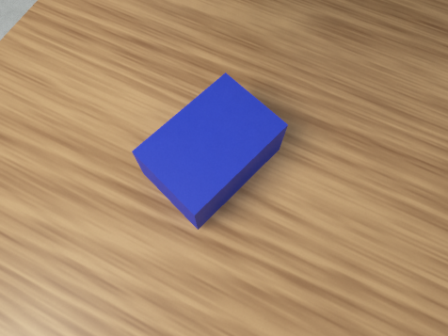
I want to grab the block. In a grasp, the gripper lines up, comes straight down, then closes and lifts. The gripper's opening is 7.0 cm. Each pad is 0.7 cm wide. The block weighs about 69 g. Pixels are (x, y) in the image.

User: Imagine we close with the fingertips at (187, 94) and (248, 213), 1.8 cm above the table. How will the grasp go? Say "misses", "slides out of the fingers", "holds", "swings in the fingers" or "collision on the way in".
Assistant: holds
